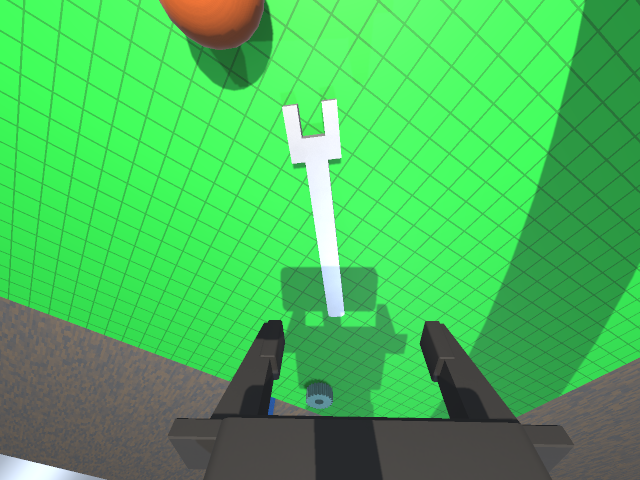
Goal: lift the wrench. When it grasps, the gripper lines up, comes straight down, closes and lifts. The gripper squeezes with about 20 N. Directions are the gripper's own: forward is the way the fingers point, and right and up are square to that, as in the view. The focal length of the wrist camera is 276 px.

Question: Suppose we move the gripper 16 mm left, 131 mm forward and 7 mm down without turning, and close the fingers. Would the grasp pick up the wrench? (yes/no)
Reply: yes

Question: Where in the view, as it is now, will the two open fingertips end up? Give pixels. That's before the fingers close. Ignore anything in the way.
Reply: (288, 220) and (361, 219)

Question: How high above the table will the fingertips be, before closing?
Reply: 3 mm

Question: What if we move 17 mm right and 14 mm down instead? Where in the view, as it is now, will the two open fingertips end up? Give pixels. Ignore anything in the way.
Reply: (320, 350) and (452, 351)

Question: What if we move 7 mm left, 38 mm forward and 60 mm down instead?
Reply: (288, 346) and (381, 346)
